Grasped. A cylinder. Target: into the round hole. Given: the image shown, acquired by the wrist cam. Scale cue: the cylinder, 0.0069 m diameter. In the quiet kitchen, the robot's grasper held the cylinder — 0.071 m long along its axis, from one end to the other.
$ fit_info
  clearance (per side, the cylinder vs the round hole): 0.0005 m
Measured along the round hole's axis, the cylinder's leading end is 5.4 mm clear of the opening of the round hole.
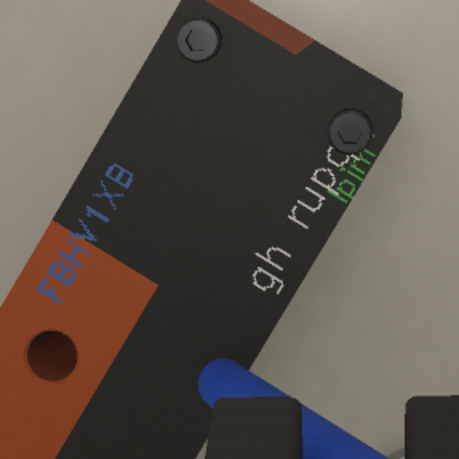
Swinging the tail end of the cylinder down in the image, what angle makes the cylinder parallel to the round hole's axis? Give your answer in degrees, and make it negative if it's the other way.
+13
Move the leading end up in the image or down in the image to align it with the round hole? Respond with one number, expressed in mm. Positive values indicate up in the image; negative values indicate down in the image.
+1.3
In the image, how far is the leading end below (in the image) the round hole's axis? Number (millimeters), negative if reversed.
+1.3
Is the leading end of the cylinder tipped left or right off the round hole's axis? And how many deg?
21 degrees left
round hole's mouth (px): (51, 357)
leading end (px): (221, 382)
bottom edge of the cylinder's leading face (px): (222, 407)
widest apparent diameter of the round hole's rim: 51 px
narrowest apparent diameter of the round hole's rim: 49 px
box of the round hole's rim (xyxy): [26, 331, 76, 382]
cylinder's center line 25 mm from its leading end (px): (260, 412)
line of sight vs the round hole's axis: 27 degrees
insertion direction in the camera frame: [0.06, -0.03, 1.00]
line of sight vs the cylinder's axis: 14 degrees
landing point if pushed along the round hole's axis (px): (228, 369)
